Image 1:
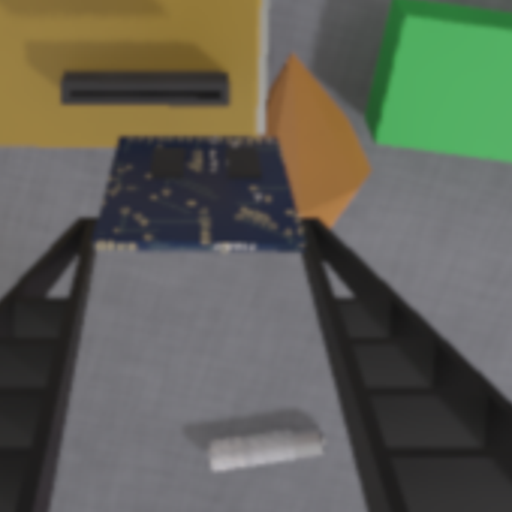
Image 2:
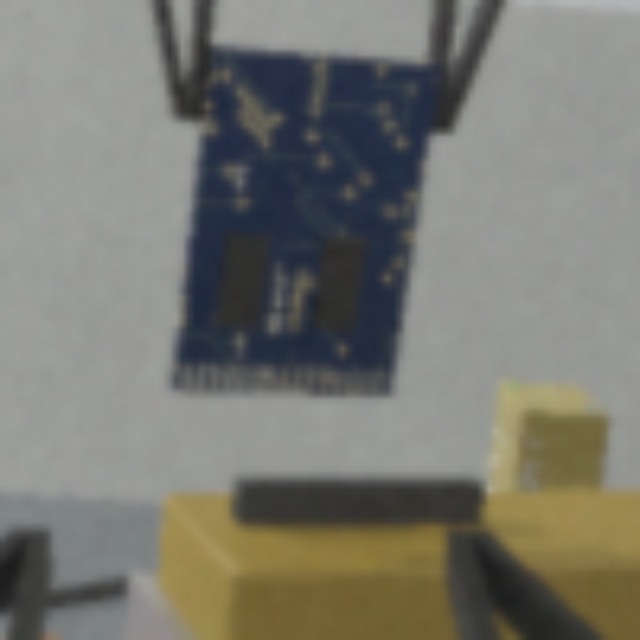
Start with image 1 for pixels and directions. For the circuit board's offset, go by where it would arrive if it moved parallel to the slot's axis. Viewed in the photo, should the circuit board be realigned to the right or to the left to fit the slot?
Left

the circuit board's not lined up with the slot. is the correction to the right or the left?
to the left

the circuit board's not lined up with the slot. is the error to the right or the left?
to the right

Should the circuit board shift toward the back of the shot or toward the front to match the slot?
Toward the front

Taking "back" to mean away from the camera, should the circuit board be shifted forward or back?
forward

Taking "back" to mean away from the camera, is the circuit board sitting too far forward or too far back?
too far back

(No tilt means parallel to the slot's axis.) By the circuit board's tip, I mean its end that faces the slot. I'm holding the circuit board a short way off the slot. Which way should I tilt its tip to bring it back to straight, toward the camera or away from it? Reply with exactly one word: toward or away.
toward

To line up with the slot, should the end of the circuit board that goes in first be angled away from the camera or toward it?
toward
